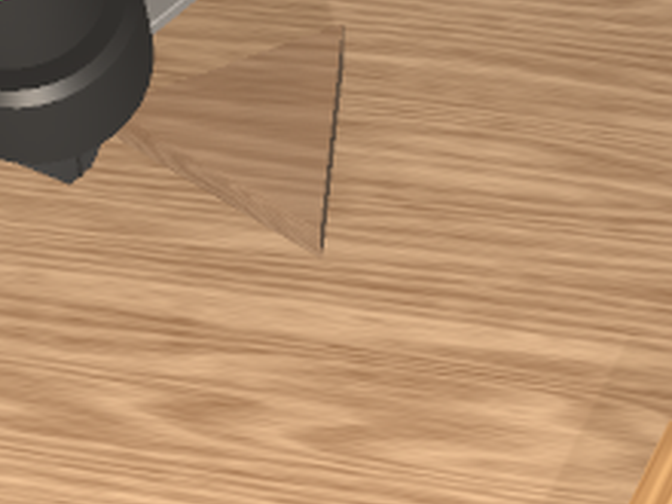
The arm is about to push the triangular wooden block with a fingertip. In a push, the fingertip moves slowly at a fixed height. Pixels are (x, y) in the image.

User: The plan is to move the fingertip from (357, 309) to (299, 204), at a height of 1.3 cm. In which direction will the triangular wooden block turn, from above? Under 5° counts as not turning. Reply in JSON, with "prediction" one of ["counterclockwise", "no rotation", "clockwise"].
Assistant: {"prediction": "no rotation"}
